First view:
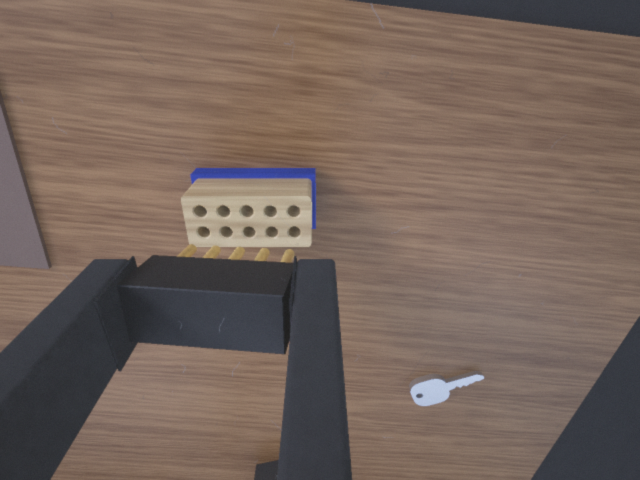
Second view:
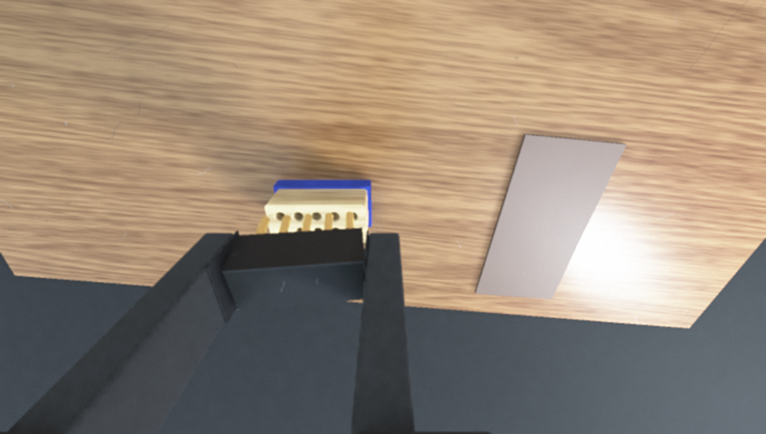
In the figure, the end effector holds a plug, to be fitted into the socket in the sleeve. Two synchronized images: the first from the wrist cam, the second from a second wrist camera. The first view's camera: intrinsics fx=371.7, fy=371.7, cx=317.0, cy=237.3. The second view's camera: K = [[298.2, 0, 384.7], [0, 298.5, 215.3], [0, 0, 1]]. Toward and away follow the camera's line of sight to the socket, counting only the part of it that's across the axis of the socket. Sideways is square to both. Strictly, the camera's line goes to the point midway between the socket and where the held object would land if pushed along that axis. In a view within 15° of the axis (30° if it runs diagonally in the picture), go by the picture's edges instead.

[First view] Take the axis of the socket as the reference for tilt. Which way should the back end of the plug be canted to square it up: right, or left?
It should be canted right.

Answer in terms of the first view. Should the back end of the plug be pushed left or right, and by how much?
Right, 8.1°

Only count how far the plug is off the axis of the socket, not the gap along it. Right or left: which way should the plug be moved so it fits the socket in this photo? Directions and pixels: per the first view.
left

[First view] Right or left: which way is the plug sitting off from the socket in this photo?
right

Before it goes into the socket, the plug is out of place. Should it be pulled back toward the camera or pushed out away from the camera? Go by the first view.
Pulled back

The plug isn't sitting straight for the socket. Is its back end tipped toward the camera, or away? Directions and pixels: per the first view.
Toward

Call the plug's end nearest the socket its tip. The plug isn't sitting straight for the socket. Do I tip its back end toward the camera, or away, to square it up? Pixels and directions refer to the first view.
Away
